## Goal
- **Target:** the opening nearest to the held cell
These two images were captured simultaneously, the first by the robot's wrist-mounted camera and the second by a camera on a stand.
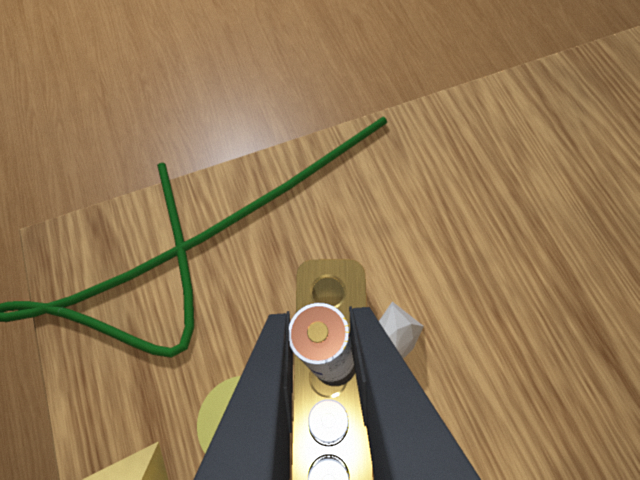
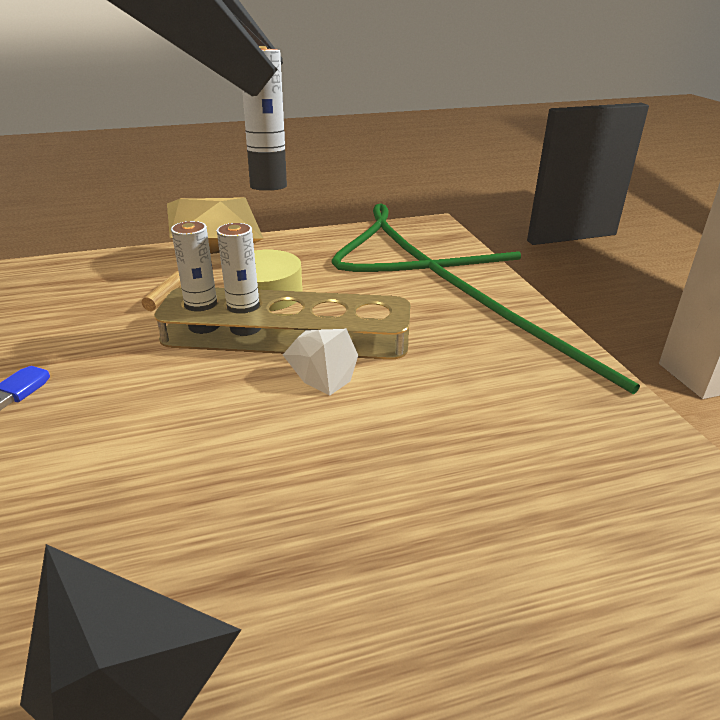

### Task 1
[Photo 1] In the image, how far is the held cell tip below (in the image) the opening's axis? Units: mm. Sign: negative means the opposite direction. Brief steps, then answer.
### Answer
Lower end at [335, 363], opening at [328, 377]
Gap along the axis ≈ 79.4 mm
Pushed straight in, it lands at [333, 384]
Its miss has a component of 6.9 px toward the bottom of the picture
Scale that way ≈ 1.63 px/mm
Offset = 6.9 / 1.63 = 4.2 mm
=> 4.2
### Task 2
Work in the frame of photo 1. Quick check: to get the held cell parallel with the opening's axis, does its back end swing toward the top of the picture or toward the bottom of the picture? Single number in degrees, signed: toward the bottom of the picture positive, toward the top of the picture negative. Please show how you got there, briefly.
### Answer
Lower end at [335, 363]
50 mm back along its center line: [324, 343]
If it were straight, that would be at [336, 342]
The difference has a component of 1.0 px toward the bottom of the picture
At about 2.63 px/mm, that's 1.0 / 2.63 = 0.4 mm
Its back end leans asin(0.4 / 50) = 0° that way
=> 0
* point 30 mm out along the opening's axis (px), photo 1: [328, 370]
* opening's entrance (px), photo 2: [285, 306]
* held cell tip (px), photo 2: [268, 186]
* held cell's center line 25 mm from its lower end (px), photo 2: [265, 140]
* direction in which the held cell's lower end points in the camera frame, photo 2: [-0.01, 0.88, 0.48]
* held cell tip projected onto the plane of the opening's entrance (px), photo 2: [278, 308]
